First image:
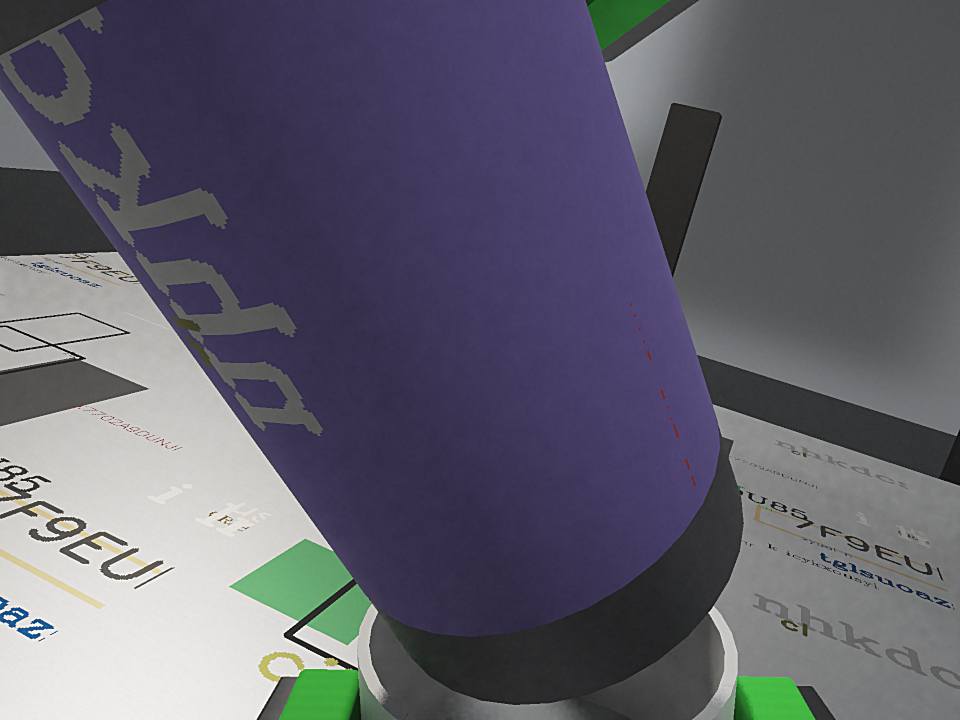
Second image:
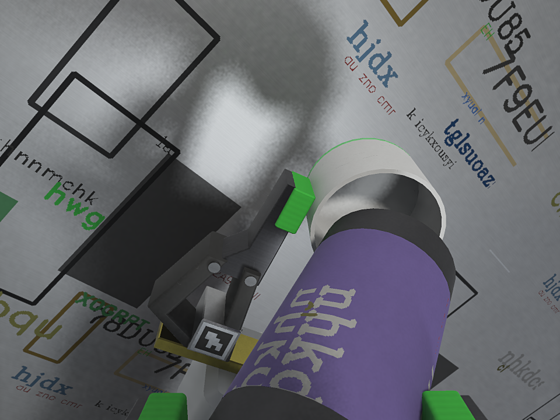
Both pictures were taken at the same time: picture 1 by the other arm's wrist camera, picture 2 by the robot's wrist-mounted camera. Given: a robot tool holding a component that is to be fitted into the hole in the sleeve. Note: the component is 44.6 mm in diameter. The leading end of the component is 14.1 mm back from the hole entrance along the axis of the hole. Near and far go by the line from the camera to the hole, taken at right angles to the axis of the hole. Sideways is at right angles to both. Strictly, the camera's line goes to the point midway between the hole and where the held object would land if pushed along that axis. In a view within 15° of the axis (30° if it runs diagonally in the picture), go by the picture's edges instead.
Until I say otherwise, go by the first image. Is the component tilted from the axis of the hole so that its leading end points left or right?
right
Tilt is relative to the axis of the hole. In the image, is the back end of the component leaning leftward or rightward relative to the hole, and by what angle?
Leftward, 20.2°
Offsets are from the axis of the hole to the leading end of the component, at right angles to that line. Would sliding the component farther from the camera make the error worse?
No
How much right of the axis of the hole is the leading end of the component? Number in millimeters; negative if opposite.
2
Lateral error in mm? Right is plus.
2 mm
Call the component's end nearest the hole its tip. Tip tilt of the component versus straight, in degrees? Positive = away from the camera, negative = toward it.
+19.3°
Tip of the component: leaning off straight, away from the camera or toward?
Away
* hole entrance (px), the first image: (544, 629)
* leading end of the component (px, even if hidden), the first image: (561, 545)
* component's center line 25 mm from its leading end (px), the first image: (485, 393)
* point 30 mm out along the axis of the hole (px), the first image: (547, 415)
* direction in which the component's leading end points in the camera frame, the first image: [0.38, 0.77, 0.50]
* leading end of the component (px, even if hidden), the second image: (386, 262)
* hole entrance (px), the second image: (378, 231)
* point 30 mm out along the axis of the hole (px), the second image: (399, 282)
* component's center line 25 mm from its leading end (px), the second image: (365, 312)
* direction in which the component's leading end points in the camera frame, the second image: [0.42, -0.52, 0.75]
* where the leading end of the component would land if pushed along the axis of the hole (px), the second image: (377, 239)
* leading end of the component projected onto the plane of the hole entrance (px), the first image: (559, 644)
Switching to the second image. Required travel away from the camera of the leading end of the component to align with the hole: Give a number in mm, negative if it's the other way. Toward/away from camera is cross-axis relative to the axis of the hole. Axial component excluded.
-3
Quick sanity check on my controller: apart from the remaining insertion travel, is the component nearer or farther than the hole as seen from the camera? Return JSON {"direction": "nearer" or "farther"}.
{"direction": "farther"}
